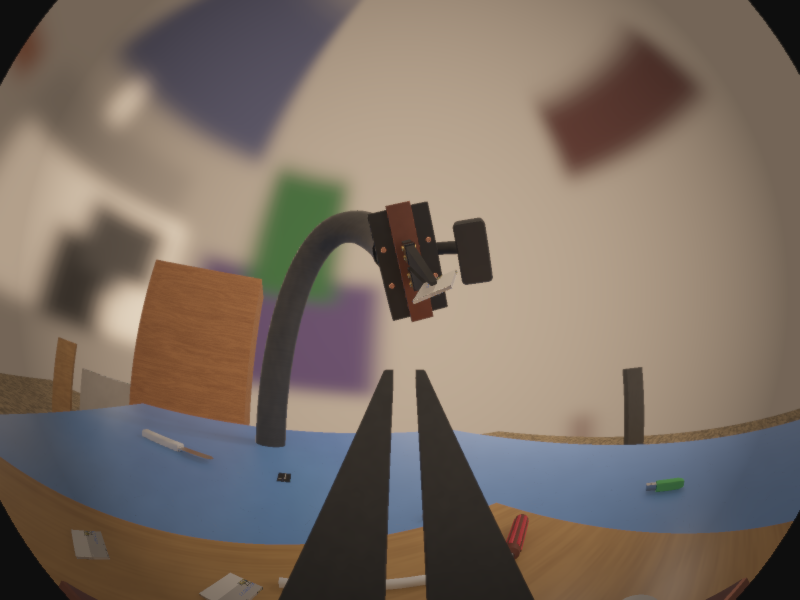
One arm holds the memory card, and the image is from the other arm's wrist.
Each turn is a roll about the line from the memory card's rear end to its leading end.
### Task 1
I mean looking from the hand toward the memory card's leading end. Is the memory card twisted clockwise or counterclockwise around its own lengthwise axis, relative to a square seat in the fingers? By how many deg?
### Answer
Clockwise, 16 degrees
